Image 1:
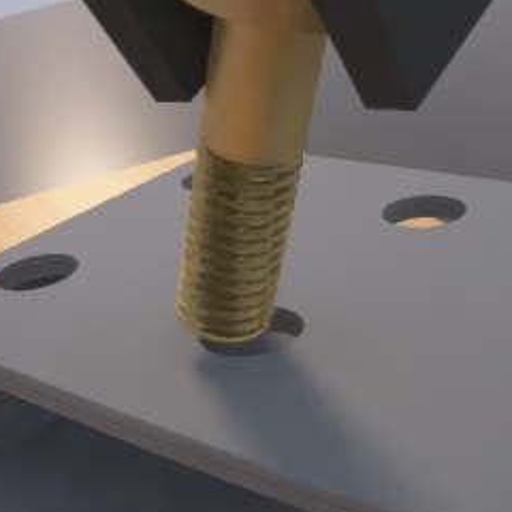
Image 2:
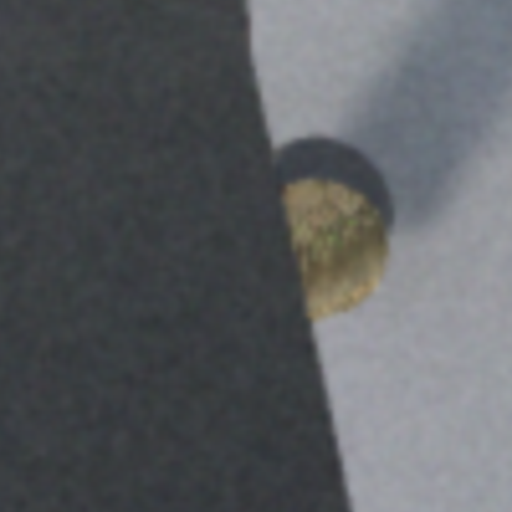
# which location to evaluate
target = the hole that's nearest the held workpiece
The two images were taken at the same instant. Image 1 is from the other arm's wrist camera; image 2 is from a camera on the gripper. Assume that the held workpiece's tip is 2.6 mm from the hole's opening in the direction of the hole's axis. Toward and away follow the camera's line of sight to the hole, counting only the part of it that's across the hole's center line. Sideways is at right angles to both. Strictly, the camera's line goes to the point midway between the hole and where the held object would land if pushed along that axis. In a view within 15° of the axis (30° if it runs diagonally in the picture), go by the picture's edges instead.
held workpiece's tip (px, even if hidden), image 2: (327, 247)
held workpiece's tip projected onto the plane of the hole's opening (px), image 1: (226, 328)
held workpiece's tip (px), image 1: (223, 313)
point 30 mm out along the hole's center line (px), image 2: (214, 314)
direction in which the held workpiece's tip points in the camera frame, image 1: [-0.18, 0.80, 0.57]
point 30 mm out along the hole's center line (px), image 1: (225, 153)
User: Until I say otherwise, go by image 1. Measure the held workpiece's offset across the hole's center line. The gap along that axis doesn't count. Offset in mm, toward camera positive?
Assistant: -2.0 mm
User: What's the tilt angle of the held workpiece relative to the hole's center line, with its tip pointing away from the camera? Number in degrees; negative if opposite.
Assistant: 15
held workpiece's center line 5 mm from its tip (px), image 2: (312, 250)
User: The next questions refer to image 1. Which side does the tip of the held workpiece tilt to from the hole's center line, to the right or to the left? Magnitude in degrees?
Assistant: left, 14°
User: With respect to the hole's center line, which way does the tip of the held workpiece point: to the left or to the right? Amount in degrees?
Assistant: left, 14°
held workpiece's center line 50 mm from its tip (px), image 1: (270, 31)
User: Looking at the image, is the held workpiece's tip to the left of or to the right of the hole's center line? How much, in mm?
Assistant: left, 3.9 mm
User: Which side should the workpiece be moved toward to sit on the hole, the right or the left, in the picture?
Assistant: right
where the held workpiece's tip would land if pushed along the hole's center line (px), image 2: (335, 238)
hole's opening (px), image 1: (251, 330)
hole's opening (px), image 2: (324, 204)
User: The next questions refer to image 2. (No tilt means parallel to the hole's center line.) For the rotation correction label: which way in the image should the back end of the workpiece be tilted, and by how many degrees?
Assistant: Right, 12°
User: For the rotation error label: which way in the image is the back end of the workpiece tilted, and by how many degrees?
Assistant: Left, 12°
